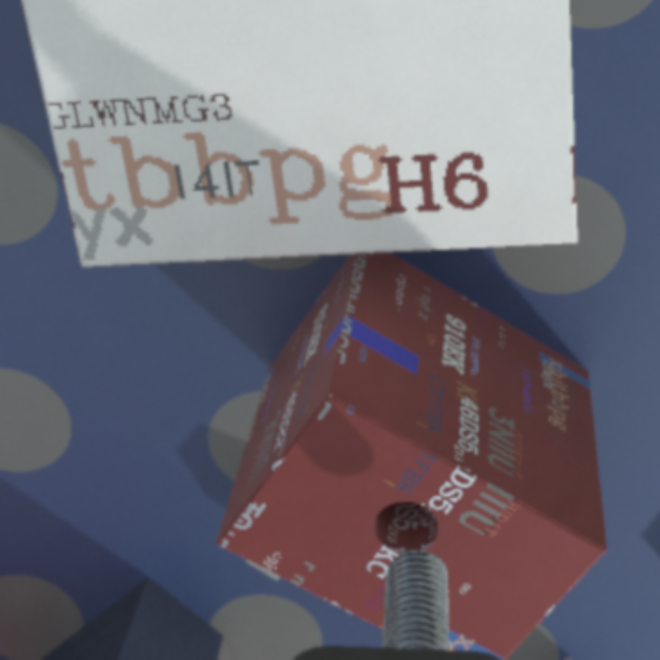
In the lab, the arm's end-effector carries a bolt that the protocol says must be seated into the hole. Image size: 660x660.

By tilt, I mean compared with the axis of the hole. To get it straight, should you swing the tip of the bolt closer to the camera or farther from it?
closer
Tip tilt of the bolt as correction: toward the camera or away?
As correction, the tip should be tilted 5° toward the camera.
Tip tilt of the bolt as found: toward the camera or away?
As found, the tip is tilted 5° away from the camera.
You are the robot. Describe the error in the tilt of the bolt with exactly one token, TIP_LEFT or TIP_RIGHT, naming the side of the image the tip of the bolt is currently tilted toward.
TIP_LEFT
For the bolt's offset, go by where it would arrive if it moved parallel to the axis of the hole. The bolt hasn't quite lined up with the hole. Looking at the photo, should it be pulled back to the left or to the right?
It should be pulled back to the left.
